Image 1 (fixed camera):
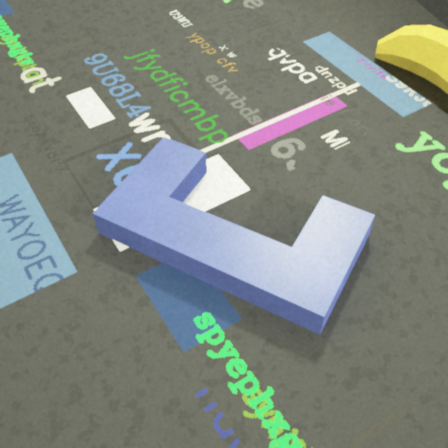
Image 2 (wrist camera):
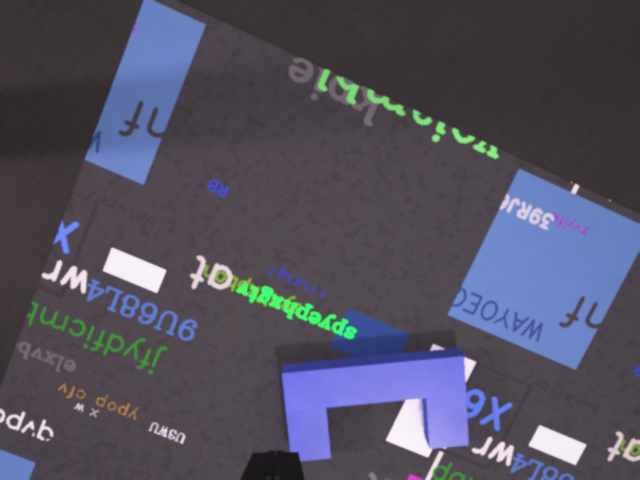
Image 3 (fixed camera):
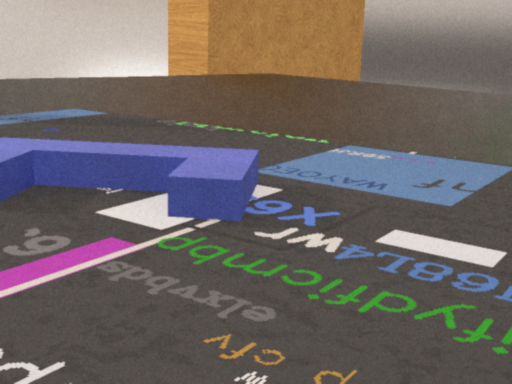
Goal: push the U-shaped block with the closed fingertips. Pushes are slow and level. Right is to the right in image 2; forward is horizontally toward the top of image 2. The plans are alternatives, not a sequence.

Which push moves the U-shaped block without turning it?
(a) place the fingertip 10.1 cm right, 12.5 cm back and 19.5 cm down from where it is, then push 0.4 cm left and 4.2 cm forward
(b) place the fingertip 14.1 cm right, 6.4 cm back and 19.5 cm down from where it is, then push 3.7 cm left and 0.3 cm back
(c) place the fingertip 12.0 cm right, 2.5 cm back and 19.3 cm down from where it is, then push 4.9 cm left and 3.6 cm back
(b)

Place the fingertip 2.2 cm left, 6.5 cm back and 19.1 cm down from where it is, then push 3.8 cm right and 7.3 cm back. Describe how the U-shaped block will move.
It slides, and turns counterclockwise by about 20° (seen from above).

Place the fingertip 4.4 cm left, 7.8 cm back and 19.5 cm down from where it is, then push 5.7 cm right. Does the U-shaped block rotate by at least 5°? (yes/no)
no

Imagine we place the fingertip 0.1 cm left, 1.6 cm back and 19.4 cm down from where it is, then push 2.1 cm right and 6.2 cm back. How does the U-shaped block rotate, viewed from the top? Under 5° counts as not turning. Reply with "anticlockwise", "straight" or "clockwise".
anticlockwise

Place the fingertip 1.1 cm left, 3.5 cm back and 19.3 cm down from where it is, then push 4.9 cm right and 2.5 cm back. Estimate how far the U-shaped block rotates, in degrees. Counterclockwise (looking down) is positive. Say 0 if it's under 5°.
11

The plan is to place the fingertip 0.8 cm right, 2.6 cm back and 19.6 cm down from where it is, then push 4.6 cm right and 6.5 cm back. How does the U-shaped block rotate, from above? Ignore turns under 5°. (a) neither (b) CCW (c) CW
b
